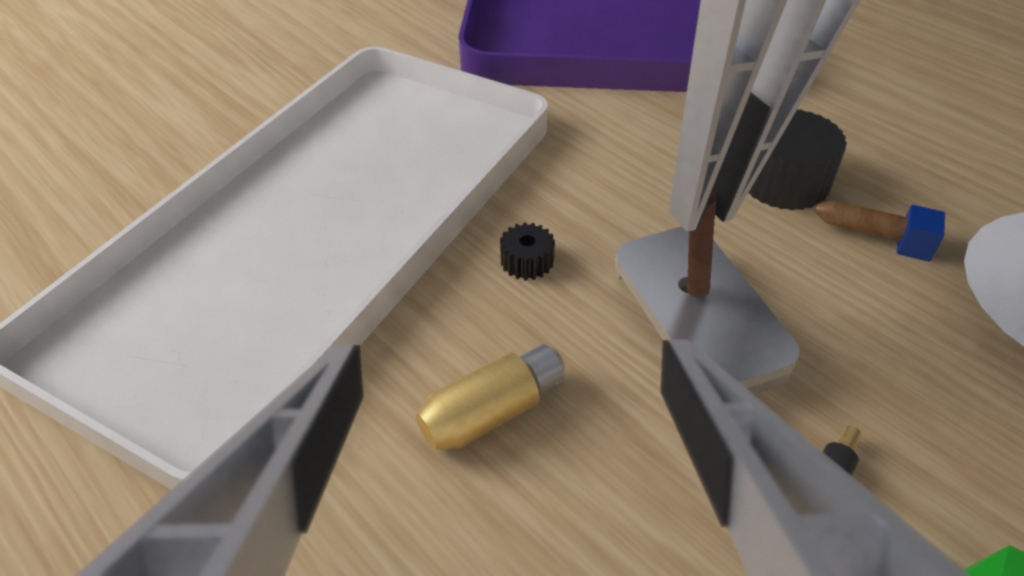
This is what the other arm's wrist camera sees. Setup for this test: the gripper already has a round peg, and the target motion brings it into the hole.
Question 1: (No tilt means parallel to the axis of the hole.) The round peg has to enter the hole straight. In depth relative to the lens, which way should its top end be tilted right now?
Away from the lens

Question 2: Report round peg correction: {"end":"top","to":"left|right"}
{"end":"top","to":"right"}

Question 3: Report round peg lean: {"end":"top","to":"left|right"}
{"end":"top","to":"left"}

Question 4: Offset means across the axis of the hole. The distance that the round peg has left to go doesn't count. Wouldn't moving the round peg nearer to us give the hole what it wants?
No

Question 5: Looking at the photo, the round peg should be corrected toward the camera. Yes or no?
No

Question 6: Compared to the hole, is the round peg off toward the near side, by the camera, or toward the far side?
Toward the near side, 3.4 mm.

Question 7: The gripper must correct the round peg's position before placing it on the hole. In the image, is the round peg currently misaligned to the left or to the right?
To the right
